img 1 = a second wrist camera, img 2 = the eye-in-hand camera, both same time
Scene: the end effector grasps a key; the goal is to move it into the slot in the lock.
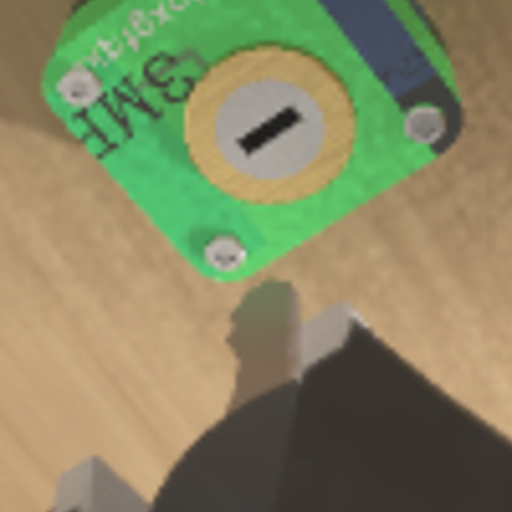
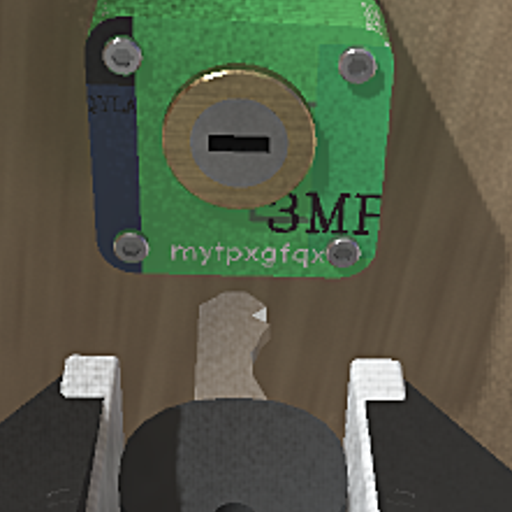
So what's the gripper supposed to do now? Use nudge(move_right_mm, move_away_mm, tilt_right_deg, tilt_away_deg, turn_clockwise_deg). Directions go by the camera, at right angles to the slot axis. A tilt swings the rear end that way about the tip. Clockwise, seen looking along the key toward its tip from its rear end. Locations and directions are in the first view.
nudge(0.0, 0.2, 0, 0, 0)
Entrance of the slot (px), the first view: (269, 130)
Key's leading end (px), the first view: (262, 292)
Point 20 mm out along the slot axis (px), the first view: (266, 201)
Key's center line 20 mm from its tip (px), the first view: (256, 406)
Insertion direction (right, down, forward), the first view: [-0.07, -0.57, 0.82]
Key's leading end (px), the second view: (235, 299)
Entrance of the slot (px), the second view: (239, 143)
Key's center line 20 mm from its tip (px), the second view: (234, 403)
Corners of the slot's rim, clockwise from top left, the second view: (208, 134), (270, 136), (269, 152), (208, 150)
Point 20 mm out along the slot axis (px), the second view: (238, 210)
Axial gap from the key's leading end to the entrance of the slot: 41 mm
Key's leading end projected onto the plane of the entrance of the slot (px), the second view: (238, 144)
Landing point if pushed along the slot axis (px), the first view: (269, 128)
